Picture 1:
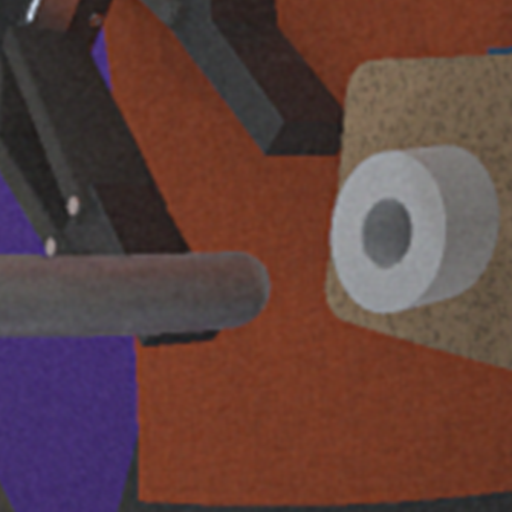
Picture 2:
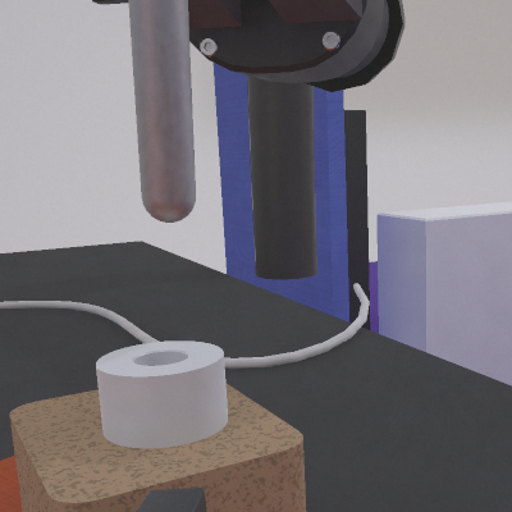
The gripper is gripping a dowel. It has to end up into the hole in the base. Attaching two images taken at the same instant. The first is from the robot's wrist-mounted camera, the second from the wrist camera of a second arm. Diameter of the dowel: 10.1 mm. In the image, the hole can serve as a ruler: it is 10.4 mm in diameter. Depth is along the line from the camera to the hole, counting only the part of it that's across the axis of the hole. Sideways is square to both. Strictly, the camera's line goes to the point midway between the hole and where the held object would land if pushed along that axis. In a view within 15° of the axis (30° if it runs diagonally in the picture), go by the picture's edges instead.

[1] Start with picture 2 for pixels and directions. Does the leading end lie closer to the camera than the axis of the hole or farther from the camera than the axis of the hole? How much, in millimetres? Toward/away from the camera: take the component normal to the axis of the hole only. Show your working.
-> Picture 2: leading end at (170,221), hole at (160,357)
Picture 1: leading end at (263,287), hole at (385,232)
Let g be the gap along the axis, d the offset away from picture 2's camera, and s the offset to the right in picture 2
s ≈ 3.8 mm
In picture 2 it looks 25.6 mm out along the axis: 0.96 g + 0.27 d = 25.6
In picture 1 it looks 16.7 mm out along the axis: 0.67 g - 0.63 d + 0.39 s = 16.7
Solving: g = 25.8 mm, d = 3.2 mm
Answer: Farther, 3.2 mm
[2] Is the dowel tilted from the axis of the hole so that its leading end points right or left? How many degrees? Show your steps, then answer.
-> Leading end at (170,221)
30 mm back along its center line: (161,56)
If it were straight, that would be at (157,57)
The difference has a component of 3.9 px right
At about 5.68 px/mm, that's 3.9 / 5.68 = 0.7 mm
Its tail end leans asin(0.7 / 30) = 1° that way, so its leading end points left
Answer: Left, 1 deg
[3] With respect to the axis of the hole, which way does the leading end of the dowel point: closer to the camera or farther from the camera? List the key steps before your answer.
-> Leading end at (170,221)
30 mm back along its center line: (161,56)
If it were straight, that would be at (157,57)
The difference has a component of 2.4 px closer to the camera
At about 0.66 px/mm, that's 2.4 / 0.66 = 3.6 mm
Its tail end leans asin(3.6 / 30) = 7° that way, so its leading end points farther from the camera
Answer: Farther
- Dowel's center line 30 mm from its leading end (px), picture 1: (54,296)
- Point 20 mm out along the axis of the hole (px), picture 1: (290,247)
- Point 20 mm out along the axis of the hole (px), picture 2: (152,254)
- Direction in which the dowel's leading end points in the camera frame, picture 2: [-0.02, 0.94, 0.33]
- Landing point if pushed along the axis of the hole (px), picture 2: (180,351)
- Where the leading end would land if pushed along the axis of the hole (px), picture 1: (390,265)
